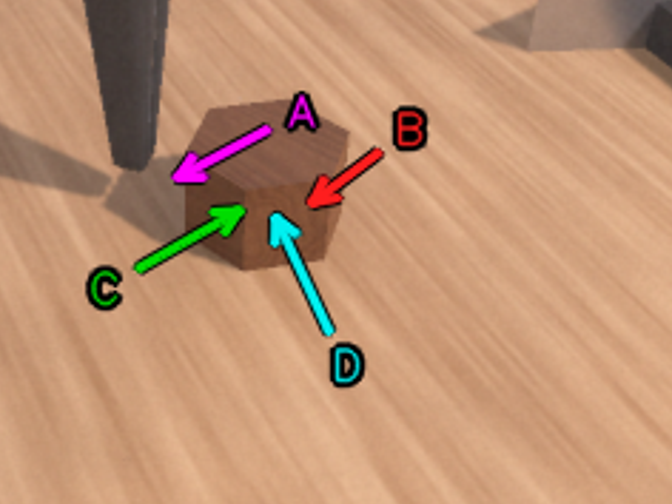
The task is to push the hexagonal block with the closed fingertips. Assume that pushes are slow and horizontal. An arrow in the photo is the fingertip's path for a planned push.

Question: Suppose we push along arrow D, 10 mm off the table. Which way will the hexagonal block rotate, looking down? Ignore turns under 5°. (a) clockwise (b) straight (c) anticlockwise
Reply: b
